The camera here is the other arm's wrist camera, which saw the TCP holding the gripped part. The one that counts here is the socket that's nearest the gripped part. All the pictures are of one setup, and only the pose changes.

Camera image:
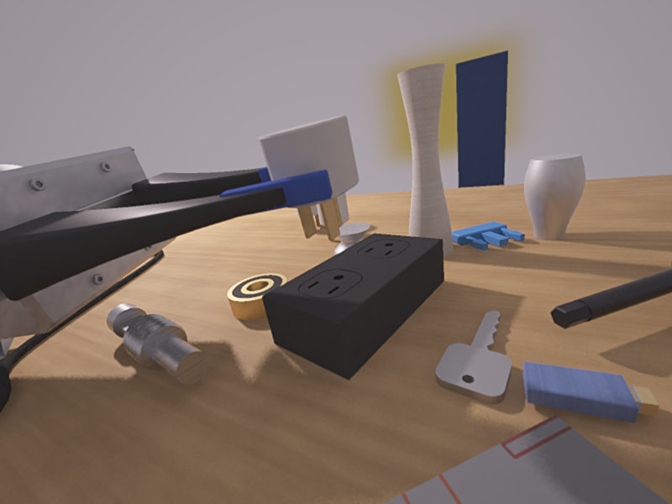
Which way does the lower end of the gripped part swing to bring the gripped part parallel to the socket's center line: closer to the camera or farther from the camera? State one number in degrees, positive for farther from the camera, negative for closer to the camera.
-5
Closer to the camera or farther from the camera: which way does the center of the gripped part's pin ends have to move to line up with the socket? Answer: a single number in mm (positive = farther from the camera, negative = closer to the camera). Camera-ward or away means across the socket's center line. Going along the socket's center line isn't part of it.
+1.0
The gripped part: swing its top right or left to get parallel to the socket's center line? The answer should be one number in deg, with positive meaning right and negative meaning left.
+4
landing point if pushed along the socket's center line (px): (338, 282)
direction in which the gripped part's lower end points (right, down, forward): [0.22, 0.88, 0.42]

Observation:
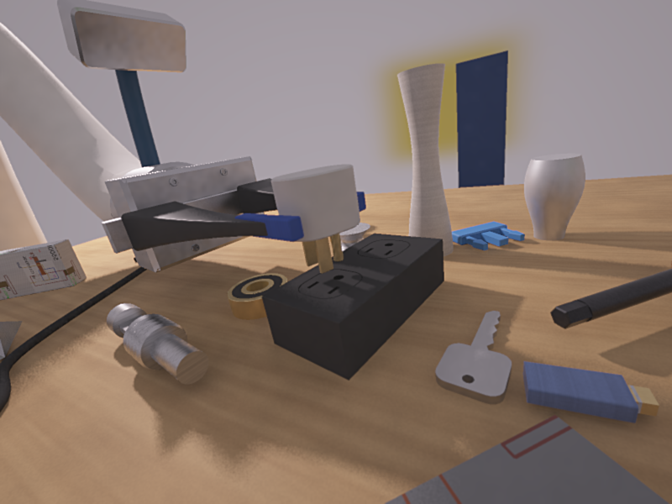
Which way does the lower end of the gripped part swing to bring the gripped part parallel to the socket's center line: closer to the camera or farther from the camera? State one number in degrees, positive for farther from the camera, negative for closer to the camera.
0
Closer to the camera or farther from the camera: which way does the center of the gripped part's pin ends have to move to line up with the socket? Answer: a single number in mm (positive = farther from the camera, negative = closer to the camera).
-6.9
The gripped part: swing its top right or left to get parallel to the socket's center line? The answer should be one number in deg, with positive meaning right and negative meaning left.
0
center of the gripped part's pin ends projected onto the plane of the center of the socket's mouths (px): (331, 276)
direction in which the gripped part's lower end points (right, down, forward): [0.16, 0.93, 0.34]

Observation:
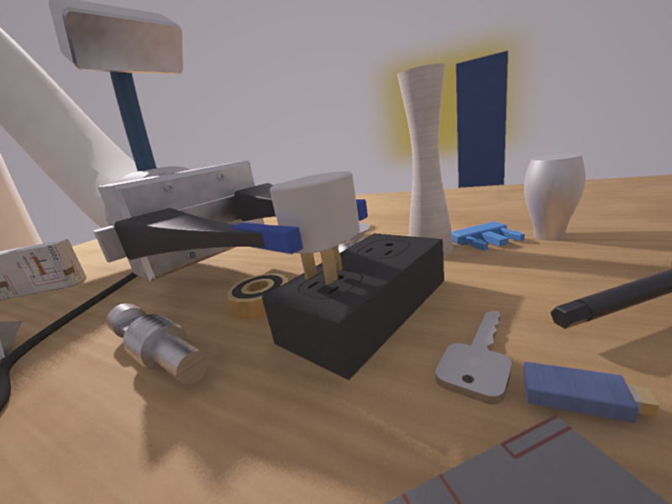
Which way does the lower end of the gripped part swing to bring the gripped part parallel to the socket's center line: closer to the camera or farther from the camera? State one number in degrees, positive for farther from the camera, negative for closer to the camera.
0
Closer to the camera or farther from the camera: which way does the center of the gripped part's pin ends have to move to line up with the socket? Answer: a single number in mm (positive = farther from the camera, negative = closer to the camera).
0.0
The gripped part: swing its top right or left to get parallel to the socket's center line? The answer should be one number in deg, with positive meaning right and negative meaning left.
0
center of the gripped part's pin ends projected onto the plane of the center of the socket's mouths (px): (330, 282)
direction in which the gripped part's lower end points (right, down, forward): [0.16, 0.93, 0.34]

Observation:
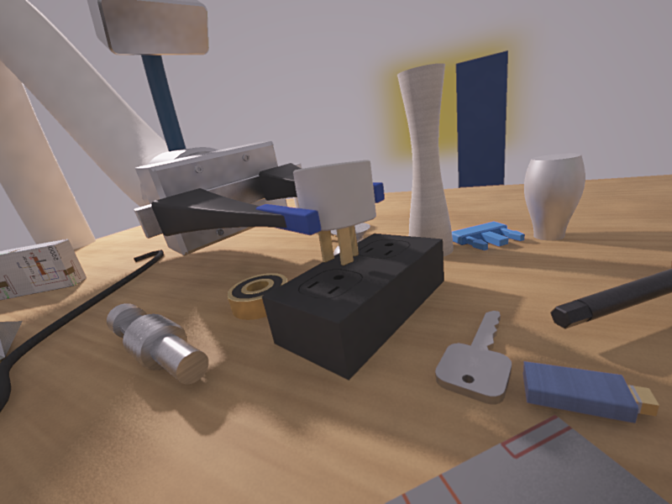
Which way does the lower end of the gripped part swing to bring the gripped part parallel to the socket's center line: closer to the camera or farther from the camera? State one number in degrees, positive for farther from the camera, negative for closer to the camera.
+6
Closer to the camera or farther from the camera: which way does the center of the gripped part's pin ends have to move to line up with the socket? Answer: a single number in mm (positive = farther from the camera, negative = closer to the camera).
-7.5
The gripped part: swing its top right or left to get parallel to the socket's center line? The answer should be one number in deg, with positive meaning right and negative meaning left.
-1
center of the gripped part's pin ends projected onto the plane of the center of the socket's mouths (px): (347, 273)
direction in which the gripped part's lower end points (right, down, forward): [0.14, 0.96, 0.24]

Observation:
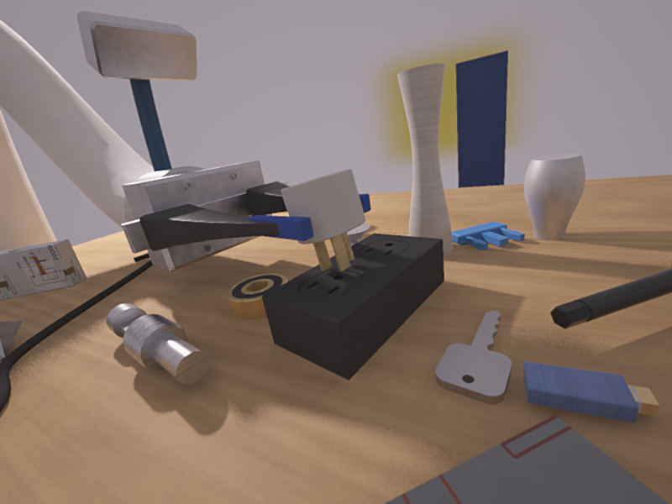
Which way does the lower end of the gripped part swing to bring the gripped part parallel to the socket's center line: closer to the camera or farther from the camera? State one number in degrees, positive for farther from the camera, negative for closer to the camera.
+7
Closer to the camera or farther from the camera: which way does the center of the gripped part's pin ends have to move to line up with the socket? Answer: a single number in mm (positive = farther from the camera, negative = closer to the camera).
-12.3
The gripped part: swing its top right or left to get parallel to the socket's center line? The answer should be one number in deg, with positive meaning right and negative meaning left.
+7
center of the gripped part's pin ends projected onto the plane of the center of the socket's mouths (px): (343, 269)
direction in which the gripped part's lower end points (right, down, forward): [0.29, 0.93, 0.23]
